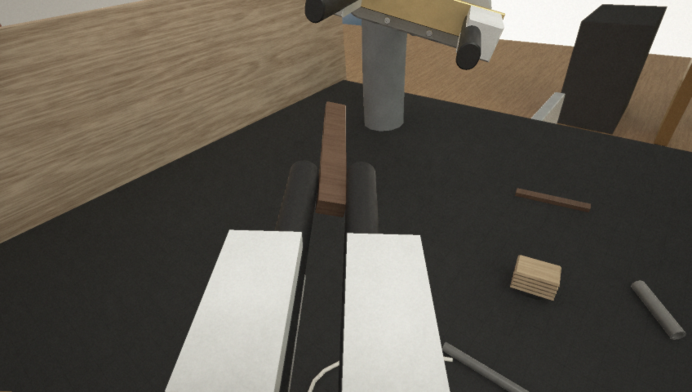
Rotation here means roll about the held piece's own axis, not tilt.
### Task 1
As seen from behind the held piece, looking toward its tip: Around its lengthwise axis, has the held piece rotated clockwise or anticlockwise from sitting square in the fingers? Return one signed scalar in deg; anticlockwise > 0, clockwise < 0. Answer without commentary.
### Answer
-11.6
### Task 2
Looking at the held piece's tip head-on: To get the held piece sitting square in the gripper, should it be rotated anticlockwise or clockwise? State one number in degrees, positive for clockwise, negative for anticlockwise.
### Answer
11.6
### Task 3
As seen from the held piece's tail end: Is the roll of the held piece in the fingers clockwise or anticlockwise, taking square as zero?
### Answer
Clockwise
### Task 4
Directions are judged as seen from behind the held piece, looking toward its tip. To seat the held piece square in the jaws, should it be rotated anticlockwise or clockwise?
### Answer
Anticlockwise
